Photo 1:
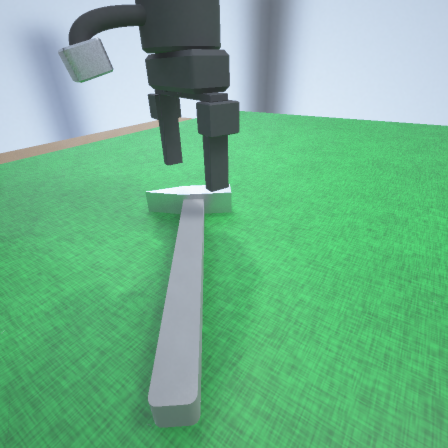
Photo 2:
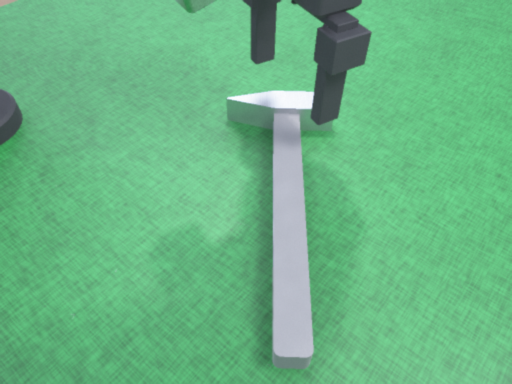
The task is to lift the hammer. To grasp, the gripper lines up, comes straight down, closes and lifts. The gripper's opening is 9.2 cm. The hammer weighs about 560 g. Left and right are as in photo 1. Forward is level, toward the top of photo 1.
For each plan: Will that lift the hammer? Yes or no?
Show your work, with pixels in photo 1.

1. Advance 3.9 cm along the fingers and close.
Open fingertips: (179, 192) and (215, 218)
Their height above the table: 1.4 cm
Way in: clear.
The fingers overlap it by 1.3 cm from their tips.
Width at the pads: 7.0 cm
Once gripped, the pads press on it about 35° from head-on.
Weight: about 560 g
Center of mass: (196, 205), 0.8 cm horizontally from the middle of where it's gripped
The pads can hold that.
Answer: Yes
